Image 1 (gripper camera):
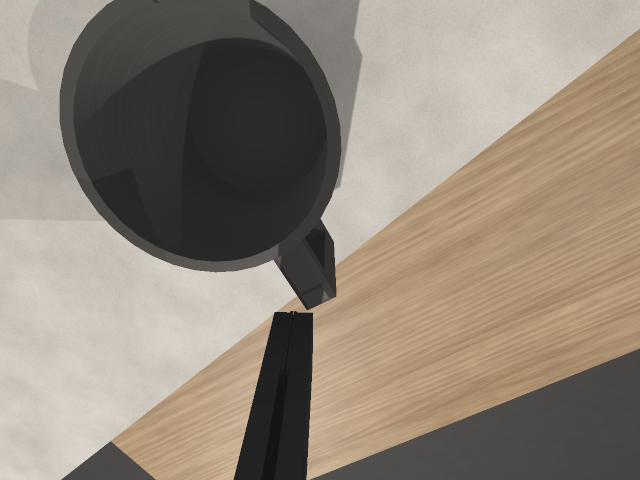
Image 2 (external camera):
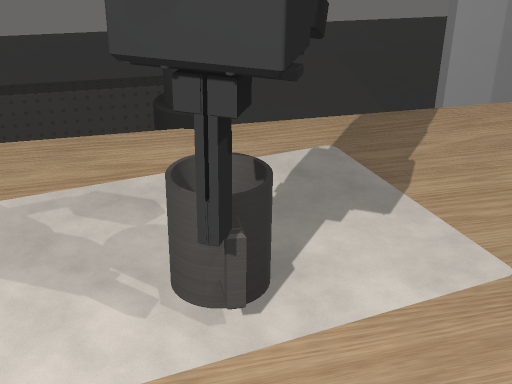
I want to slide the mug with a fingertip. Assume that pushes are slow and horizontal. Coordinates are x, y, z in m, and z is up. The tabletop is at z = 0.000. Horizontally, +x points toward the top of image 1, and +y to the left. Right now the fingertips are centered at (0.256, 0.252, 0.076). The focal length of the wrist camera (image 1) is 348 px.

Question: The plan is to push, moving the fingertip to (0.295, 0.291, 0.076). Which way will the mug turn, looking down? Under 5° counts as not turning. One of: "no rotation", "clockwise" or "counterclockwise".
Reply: clockwise
